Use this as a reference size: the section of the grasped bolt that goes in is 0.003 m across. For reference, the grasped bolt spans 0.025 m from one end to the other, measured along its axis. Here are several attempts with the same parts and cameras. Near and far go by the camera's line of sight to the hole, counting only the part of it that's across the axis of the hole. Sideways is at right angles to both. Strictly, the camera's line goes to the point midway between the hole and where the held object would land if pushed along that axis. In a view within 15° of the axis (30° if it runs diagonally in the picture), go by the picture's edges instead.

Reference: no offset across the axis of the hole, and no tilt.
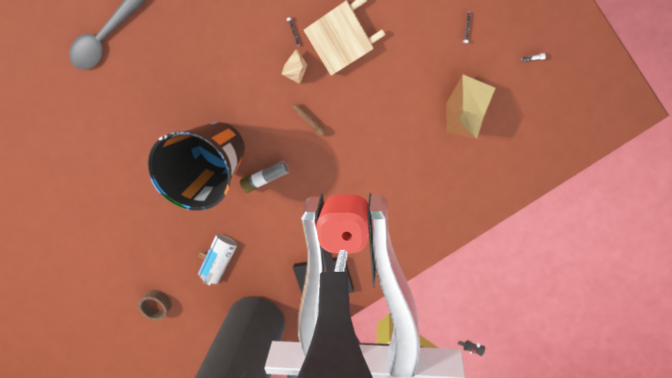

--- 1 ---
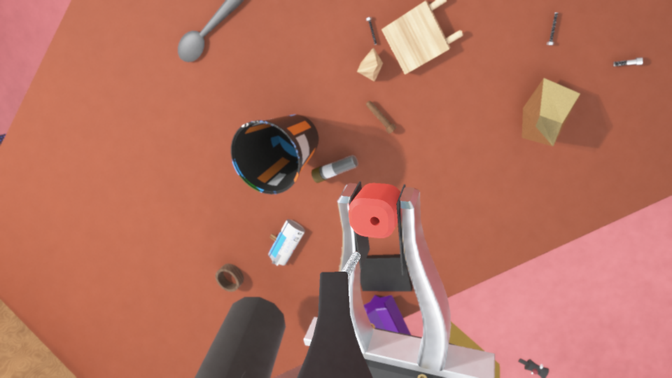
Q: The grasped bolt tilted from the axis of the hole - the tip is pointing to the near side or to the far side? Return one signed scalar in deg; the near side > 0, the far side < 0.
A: 0
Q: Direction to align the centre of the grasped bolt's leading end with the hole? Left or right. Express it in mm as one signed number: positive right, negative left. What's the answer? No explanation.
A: -1
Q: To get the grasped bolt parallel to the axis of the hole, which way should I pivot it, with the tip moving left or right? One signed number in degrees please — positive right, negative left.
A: 0
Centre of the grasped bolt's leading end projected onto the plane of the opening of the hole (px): (377, 220)
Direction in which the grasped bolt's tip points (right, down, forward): [0.35, -0.38, 0.85]
